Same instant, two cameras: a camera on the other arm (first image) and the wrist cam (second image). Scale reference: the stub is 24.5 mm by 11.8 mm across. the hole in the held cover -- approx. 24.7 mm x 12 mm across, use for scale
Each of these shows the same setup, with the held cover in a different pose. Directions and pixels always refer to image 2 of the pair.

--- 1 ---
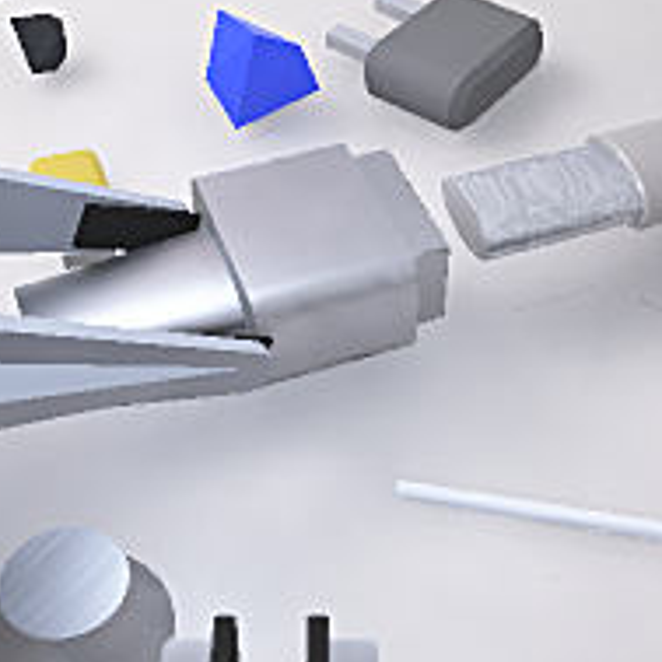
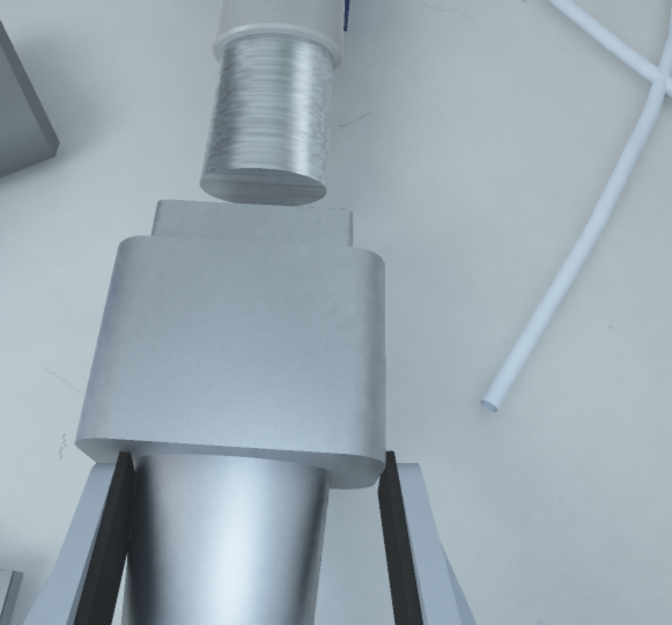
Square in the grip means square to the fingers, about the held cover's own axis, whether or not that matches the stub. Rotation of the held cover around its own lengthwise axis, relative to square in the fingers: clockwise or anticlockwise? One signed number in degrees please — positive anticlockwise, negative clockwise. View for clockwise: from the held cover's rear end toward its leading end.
0
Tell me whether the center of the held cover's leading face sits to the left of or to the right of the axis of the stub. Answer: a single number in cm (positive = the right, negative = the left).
0.00
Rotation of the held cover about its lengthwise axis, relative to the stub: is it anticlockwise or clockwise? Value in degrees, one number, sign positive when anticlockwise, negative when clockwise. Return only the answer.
0
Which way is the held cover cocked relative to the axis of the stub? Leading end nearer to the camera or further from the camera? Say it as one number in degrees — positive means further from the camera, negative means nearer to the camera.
0

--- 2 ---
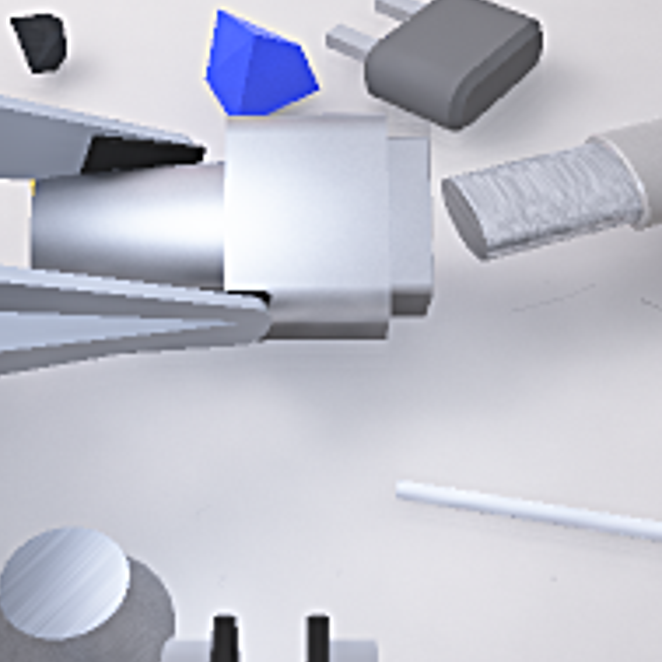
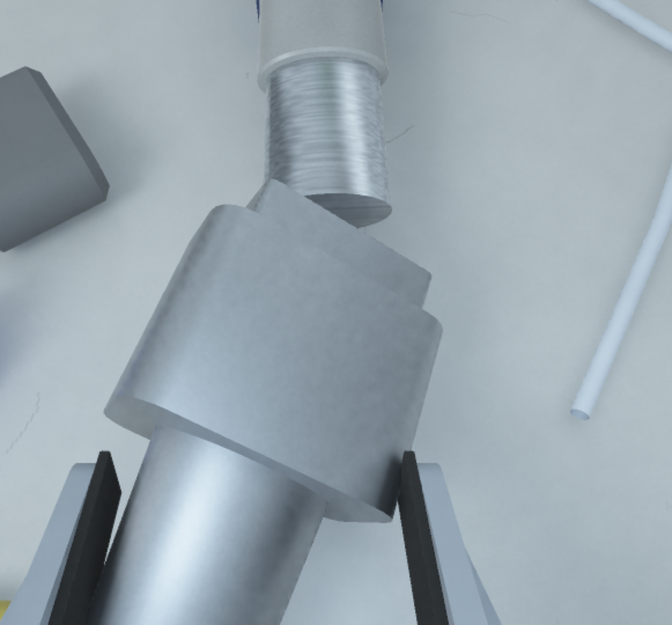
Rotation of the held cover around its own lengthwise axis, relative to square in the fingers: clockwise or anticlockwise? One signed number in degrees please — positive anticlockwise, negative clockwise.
-25
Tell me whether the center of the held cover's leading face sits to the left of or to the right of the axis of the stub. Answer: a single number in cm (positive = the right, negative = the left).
0.00
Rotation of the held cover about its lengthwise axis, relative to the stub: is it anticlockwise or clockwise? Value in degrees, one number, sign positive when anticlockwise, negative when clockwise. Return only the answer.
-29

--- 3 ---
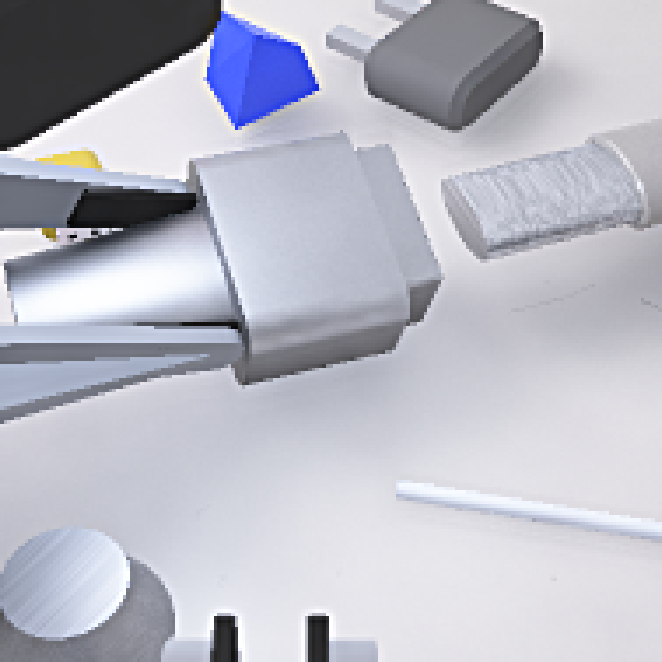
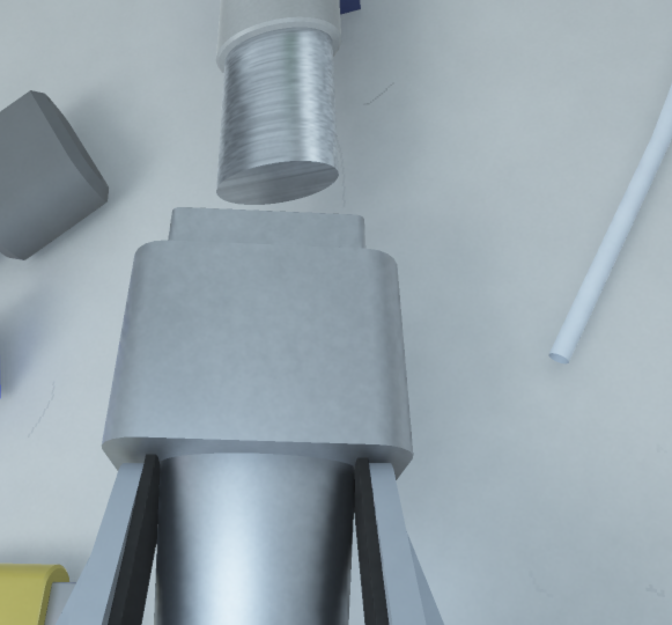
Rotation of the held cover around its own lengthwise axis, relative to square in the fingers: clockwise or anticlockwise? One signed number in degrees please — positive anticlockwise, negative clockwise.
-3
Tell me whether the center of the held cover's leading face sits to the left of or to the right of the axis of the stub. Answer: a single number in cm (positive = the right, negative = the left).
-0.14
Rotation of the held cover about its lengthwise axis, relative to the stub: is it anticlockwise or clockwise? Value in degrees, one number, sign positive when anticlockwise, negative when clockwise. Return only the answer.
-19
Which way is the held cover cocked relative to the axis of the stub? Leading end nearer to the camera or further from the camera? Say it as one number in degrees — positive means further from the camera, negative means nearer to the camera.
3

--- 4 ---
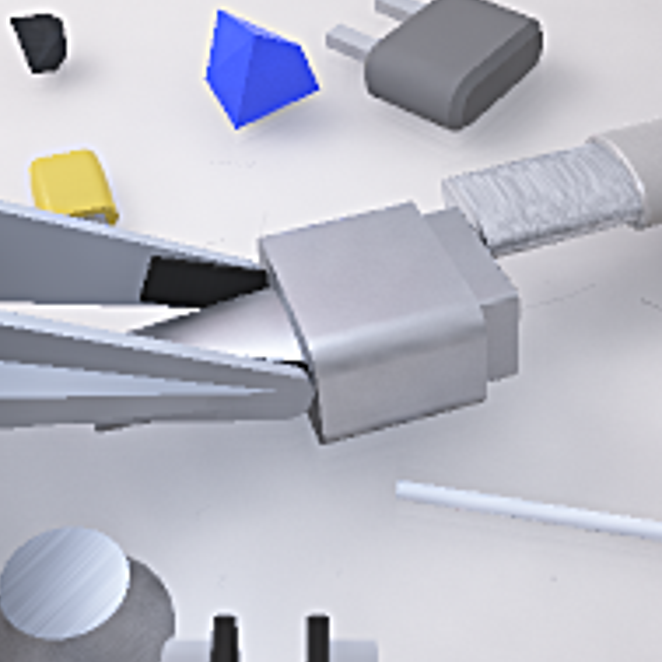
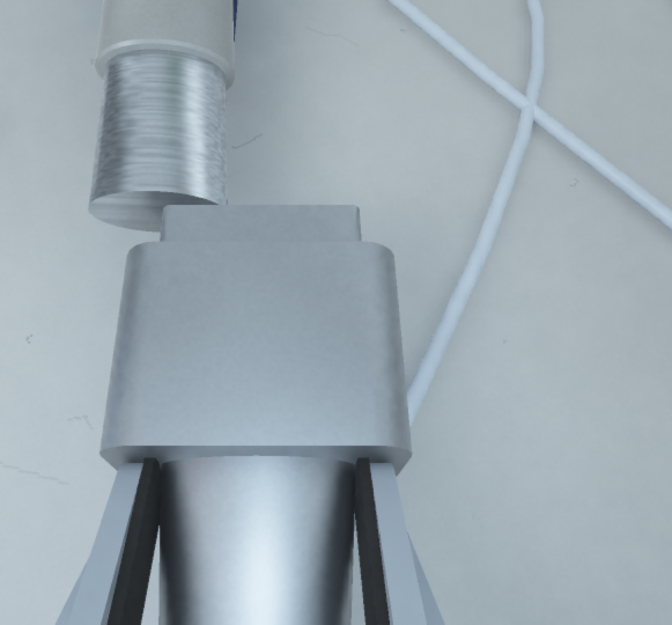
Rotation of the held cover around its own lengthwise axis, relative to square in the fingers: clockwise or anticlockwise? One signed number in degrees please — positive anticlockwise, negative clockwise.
0
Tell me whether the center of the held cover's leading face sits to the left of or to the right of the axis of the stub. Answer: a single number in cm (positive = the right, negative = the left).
1.88
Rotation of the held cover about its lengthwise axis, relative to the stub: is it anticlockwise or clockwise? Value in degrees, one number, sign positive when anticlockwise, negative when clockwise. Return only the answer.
8
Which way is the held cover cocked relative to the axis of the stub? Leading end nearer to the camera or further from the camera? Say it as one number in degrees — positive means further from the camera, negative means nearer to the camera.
-2

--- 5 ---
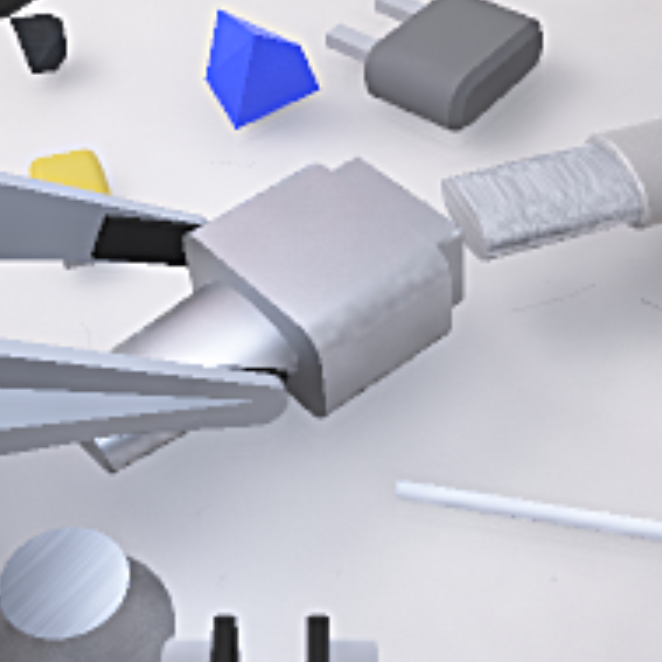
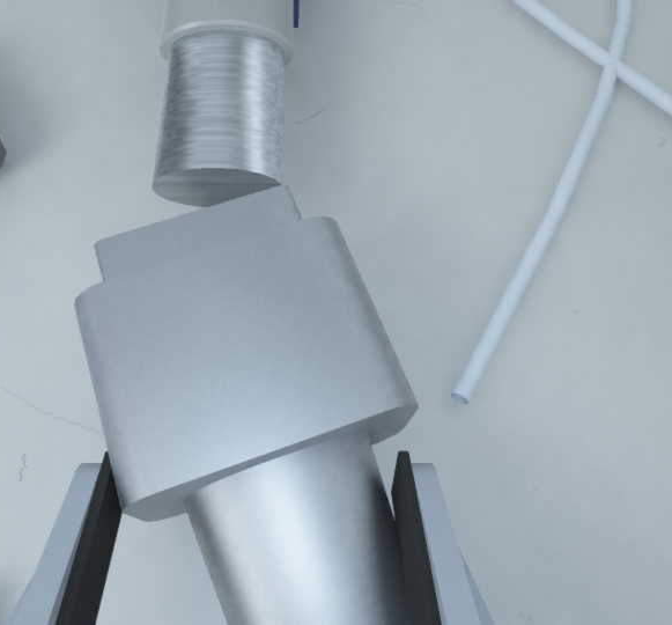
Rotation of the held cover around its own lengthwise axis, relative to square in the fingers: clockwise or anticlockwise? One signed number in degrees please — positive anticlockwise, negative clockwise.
1
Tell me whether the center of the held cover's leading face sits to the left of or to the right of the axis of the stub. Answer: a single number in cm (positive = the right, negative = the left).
-0.23
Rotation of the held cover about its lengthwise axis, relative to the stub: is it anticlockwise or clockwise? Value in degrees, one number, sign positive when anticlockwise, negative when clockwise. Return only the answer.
2

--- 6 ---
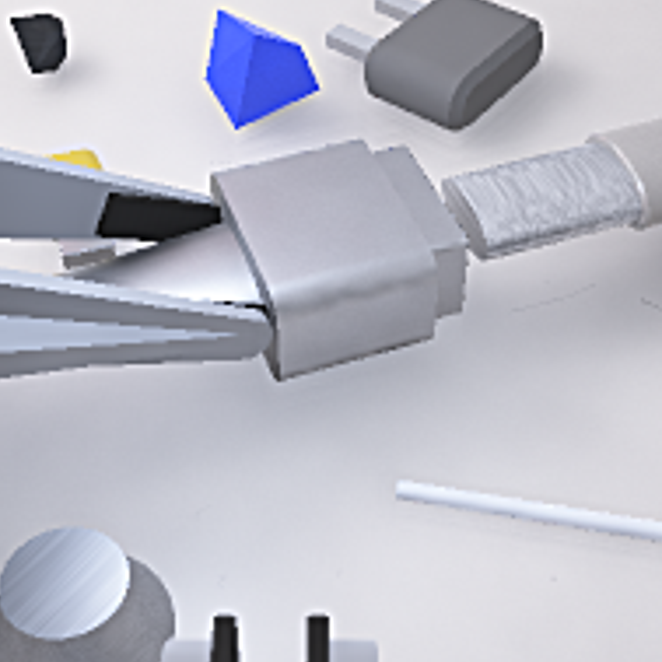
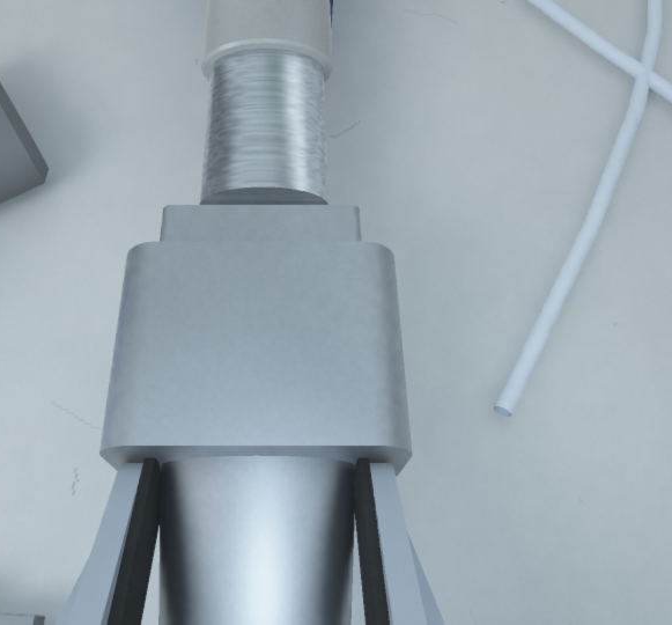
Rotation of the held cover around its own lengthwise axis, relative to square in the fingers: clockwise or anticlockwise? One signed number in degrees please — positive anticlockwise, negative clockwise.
0
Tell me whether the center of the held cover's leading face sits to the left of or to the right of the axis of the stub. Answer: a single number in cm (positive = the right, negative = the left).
0.00
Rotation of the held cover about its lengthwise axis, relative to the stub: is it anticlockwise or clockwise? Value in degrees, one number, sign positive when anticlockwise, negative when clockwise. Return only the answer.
0
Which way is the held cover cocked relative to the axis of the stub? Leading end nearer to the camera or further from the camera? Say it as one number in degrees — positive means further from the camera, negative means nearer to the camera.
0
